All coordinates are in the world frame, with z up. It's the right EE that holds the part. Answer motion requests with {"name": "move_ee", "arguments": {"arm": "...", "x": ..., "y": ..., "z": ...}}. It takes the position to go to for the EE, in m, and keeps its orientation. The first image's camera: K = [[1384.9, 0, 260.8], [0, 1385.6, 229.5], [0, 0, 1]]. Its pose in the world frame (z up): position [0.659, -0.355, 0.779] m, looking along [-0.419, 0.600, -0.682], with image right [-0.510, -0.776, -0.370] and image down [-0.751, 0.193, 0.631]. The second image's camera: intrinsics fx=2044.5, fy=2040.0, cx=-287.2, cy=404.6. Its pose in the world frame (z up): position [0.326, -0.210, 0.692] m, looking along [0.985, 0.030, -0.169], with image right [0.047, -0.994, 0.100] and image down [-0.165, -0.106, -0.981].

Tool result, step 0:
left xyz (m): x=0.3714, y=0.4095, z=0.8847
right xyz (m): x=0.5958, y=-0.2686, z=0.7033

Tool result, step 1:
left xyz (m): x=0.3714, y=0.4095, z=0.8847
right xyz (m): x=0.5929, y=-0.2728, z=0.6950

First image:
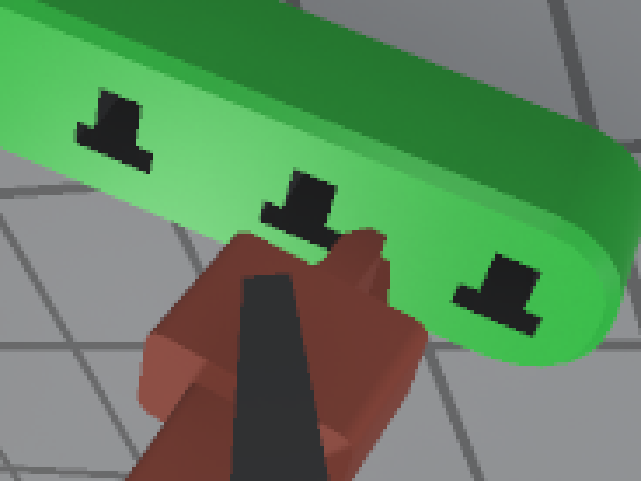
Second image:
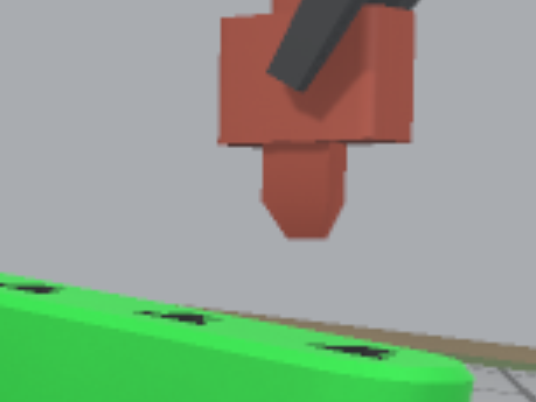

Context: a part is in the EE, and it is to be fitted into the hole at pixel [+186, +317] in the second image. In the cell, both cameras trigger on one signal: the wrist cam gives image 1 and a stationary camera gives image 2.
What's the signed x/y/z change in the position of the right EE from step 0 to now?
x=-0.0029, y=-0.0042, z=-0.0083
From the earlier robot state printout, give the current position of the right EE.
x=0.5929, y=-0.2728, z=0.6950
